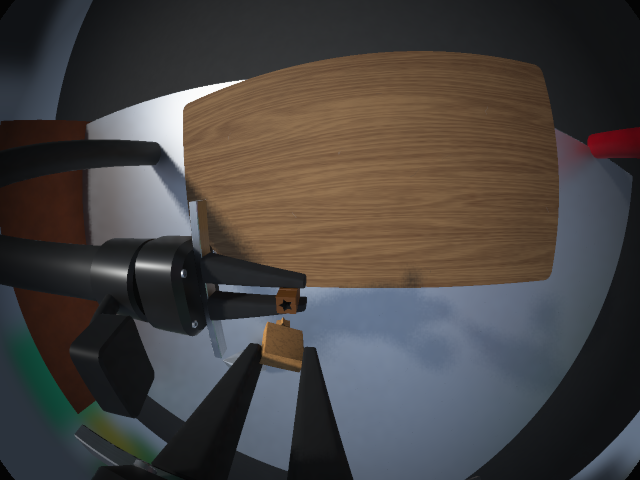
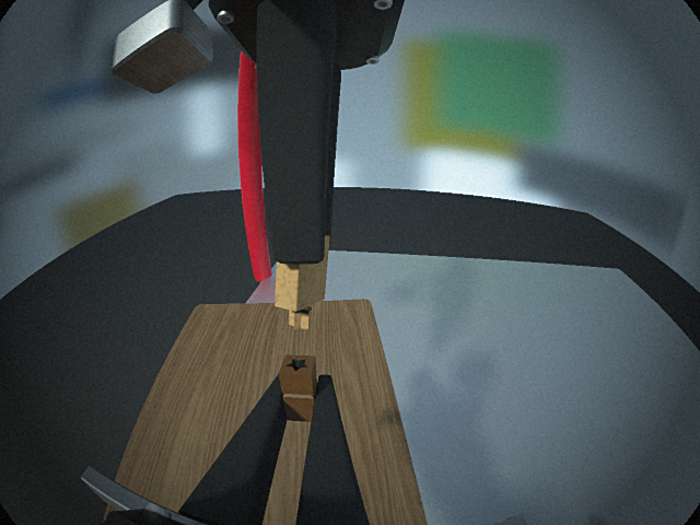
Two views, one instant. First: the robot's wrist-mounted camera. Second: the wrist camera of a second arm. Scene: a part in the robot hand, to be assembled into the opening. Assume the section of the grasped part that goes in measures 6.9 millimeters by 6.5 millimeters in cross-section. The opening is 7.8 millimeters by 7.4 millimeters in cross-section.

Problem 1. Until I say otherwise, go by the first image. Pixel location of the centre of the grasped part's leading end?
[283, 322]
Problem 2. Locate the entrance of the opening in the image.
[285, 305]
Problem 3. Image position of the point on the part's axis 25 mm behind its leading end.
[282, 358]
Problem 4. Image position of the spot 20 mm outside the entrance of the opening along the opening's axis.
[279, 325]
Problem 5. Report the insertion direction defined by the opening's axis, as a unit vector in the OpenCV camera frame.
[0.02, -0.23, 0.97]
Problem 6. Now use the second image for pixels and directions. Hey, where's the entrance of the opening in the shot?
[297, 364]
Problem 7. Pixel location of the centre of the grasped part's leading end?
[300, 326]
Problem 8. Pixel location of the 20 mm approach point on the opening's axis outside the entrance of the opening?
[292, 309]
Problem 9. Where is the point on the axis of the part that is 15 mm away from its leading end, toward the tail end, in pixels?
[302, 278]
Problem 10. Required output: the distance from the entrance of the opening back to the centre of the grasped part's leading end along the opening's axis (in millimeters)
14.1 mm
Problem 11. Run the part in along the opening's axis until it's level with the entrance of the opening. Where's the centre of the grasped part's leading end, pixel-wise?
[303, 363]
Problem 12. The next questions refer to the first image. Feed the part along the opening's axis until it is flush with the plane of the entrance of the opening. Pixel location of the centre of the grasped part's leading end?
[287, 308]
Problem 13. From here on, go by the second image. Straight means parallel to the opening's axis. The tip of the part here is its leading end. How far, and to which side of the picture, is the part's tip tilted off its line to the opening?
7° to the left
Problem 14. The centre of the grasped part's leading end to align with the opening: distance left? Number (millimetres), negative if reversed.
2.0
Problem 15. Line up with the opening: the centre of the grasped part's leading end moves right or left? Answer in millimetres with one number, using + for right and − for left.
-2.0
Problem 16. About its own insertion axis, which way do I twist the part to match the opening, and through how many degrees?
Counterclockwise, through 21 degrees.
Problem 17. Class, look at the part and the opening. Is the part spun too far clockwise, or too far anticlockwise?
clockwise
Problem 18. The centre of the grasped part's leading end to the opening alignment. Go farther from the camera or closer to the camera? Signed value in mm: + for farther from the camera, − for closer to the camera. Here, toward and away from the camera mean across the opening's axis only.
-0.2
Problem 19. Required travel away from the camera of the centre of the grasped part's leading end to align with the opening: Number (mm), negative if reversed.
-0.2
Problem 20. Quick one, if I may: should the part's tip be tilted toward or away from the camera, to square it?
Away
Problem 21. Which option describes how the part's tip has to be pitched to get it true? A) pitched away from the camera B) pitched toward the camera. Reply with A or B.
A
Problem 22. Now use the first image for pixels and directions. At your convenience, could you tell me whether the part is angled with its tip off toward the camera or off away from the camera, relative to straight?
Toward
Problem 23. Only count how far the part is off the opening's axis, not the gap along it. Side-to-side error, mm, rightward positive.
1.2 mm
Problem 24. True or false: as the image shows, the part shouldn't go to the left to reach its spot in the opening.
False
